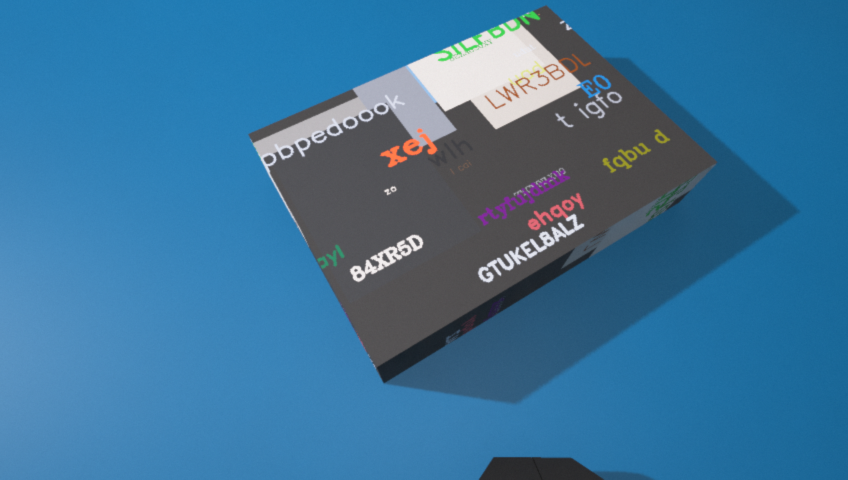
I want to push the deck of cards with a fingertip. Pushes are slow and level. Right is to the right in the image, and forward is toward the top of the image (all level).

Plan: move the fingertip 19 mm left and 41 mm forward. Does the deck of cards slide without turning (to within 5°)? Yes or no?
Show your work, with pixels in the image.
The push goes from [530, 465] to [428, 263].
In the image, it goes mostly up.
The center of mass is at [475, 170].
The push's line passes left of the center of mass.
Pushing up, left of the center of mass, turns it clockwise.
Answer: No
